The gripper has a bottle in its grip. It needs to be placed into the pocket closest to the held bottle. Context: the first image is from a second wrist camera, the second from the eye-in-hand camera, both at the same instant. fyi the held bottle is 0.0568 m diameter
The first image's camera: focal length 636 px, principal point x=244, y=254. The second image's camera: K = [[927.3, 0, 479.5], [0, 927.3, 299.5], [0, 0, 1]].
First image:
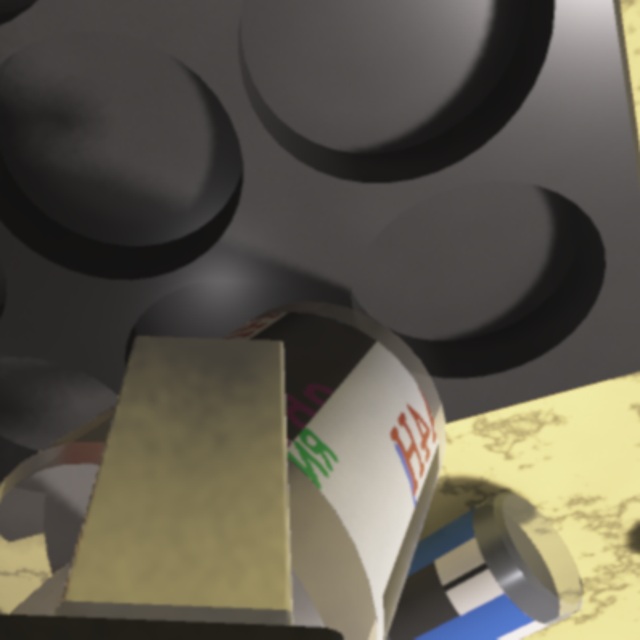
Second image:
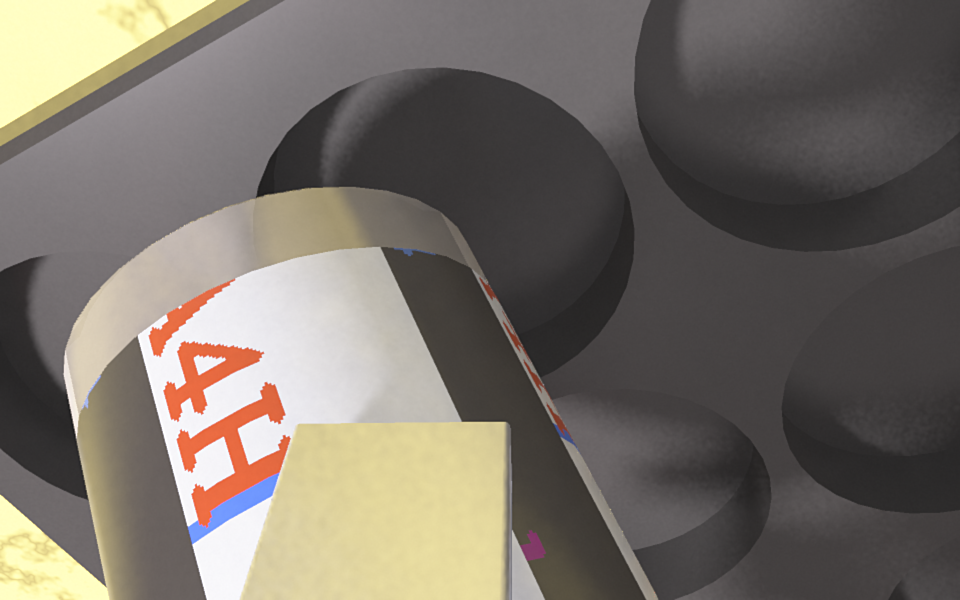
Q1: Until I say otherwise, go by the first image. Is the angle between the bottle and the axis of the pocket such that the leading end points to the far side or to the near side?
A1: far side
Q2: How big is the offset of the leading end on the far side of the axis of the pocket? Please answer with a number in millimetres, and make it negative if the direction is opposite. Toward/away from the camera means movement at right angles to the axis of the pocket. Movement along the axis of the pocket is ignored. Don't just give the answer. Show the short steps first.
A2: The first image: leading end at x=323, y=415, pocket at x=235, y=368
The second image: leading end at x=281, y=325, pocket at x=443, y=251
Let g be the gap along the axis, d the offset away from the first image's camera, and s the offset to the right in the first image
s ≈ 21.8 mm
In the first image it looks 9.9 mm out along the axis: 0.7 g + 0.71 d - 0.07 s = 9.9
In the second image it looks 13.0 mm out along the axis: 0.52 g - 0.83 d + 0.19 s = 13.0
Solving: g = 16.6 mm, d = -0.3 mm
Answer: -0.3
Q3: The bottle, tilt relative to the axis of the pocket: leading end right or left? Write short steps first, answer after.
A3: Leading end at x=323, y=415
20 mm back along its center line: x=293, y=452
If it were straight, that would be at x=330, y=488
The difference has a component of 36.7 px left
At about 4.74 px/mm, that's 36.7 / 4.74 = 7.7 mm
Its back end leans asin(7.7 / 20) = 23° that way, so its leading end points right
Answer: right
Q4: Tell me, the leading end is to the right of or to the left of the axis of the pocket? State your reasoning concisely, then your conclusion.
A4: Leading end at x=323, y=415, pocket at x=235, y=368
Gap along the axis ≈ 16.6 mm
Pushed straight in, it lands at x=319, y=366
Its miss has a component of 83.8 px right
Scale that way ≈ 3.83 px/mm
Offset = 83.8 / 3.83 = 21.9 mm
Answer: right
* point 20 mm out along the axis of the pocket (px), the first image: x=231, y=428
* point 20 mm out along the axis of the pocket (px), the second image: x=433, y=328
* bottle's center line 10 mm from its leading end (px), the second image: x=302, y=382
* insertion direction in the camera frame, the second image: [0.03, -0.56, 0.83]
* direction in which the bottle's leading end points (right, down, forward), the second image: [-0.40, -0.76, 0.52]
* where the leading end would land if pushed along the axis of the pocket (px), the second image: x=303, y=262
